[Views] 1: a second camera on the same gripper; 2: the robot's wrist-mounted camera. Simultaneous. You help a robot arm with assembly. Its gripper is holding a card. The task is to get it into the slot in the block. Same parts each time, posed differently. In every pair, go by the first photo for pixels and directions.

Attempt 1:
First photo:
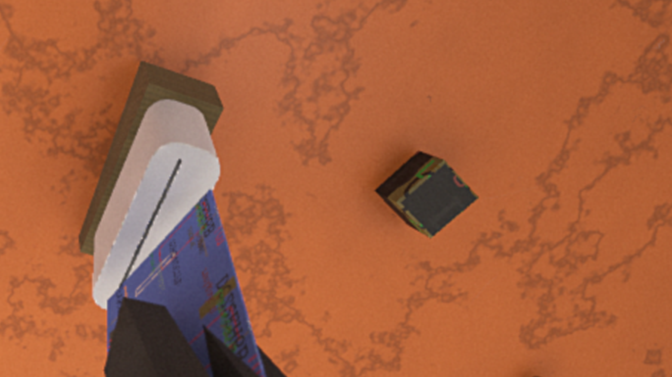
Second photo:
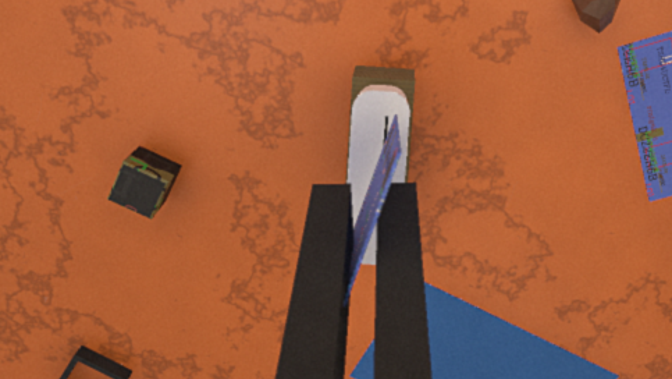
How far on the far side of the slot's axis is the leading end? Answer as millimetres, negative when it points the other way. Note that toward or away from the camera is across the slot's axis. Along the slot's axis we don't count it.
4.3
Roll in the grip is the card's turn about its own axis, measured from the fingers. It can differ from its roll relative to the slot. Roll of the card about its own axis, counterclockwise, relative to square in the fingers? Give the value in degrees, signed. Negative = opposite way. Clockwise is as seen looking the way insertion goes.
-21
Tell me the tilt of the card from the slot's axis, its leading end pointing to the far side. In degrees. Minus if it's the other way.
0
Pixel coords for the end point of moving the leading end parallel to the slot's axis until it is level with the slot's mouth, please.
[155, 240]
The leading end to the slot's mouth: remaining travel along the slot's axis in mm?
5.1 mm

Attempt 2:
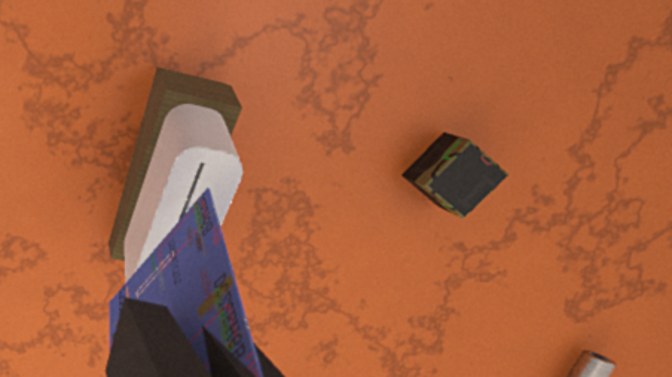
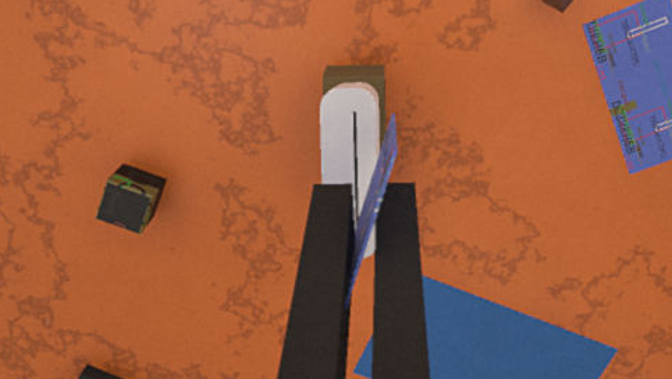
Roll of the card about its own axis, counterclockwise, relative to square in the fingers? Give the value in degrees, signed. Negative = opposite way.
-19
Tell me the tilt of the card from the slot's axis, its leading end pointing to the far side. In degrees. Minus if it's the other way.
0
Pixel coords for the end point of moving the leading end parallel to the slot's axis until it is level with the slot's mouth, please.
[154, 234]
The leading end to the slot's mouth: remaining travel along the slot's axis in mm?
9.3 mm

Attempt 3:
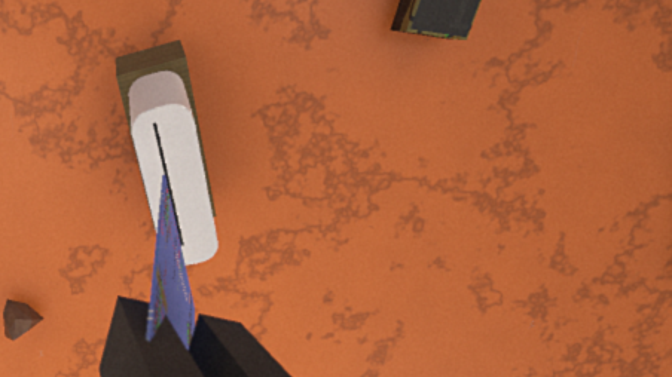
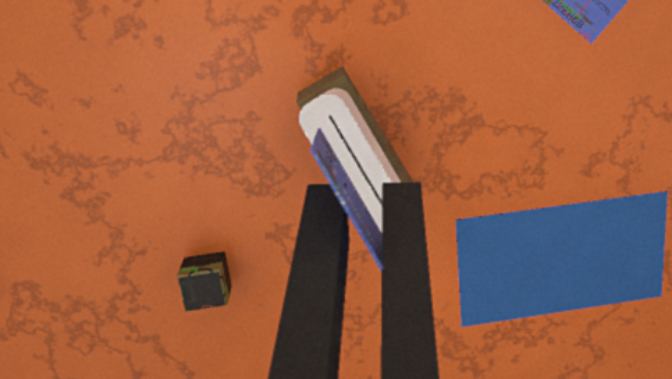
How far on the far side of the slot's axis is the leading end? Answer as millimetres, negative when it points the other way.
0.0
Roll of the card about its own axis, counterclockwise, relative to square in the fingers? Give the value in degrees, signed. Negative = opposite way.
29
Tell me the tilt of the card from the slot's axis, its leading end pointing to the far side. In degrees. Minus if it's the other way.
-1
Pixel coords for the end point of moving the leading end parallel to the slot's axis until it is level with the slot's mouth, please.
[169, 188]
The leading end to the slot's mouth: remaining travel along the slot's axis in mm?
41.5 mm
